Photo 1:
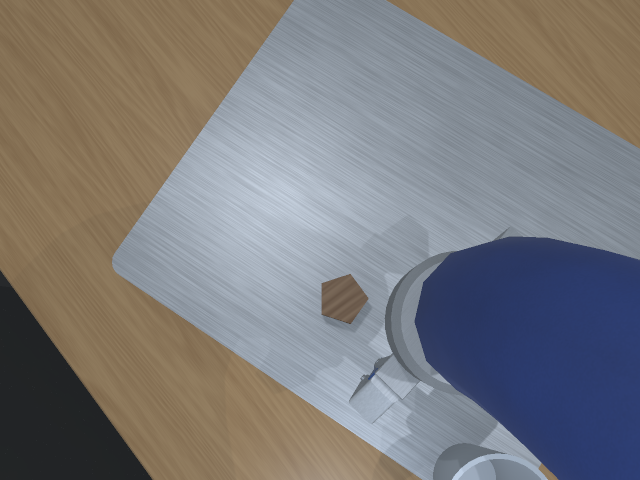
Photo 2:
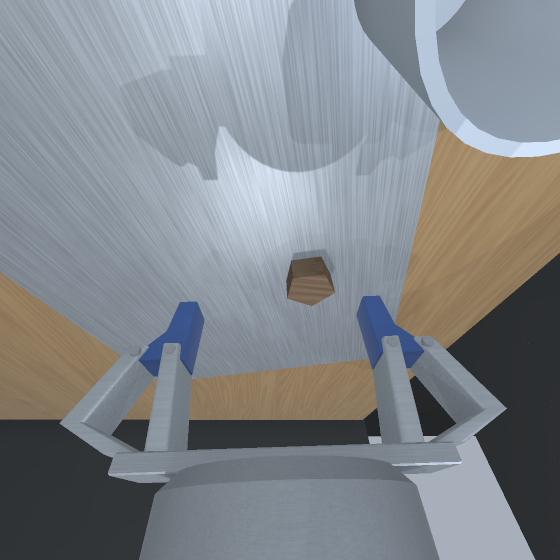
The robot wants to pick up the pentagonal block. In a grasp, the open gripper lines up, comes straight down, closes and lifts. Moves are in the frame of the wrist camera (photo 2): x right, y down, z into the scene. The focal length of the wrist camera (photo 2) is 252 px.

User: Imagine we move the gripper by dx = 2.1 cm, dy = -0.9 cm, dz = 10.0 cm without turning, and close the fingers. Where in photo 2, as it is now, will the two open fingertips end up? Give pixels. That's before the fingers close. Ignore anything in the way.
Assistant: (257, 287) and (347, 284)

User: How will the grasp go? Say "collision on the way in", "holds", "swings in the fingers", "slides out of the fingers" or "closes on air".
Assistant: holds

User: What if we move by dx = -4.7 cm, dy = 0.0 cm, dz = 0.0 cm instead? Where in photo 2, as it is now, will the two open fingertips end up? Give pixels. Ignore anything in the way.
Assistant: (112, 311) and (271, 306)

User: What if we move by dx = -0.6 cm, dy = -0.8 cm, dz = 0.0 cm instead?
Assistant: (189, 296) and (347, 291)
